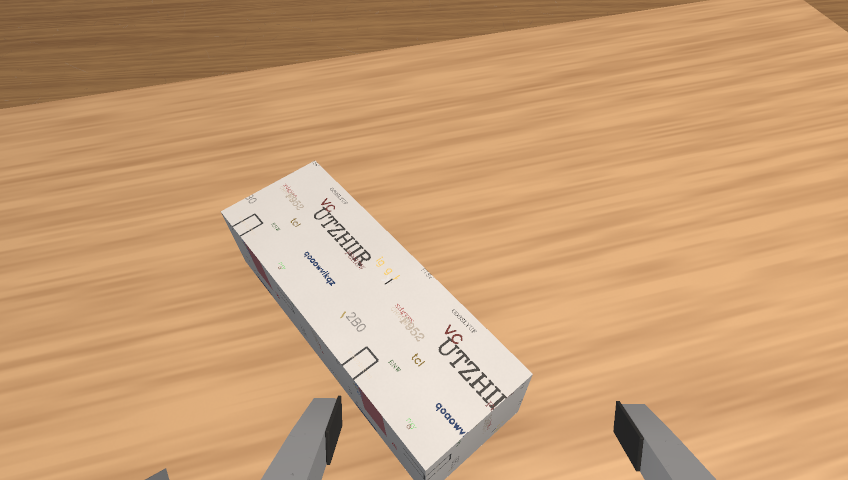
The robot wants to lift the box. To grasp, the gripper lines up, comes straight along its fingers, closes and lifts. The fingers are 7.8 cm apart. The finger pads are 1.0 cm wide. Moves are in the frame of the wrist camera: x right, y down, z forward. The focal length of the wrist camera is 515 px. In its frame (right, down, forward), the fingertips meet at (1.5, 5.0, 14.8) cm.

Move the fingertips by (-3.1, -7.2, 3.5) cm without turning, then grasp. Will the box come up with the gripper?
No

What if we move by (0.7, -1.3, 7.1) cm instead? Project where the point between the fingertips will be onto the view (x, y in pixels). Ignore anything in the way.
(477, 326)

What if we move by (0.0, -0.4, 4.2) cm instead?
(465, 362)
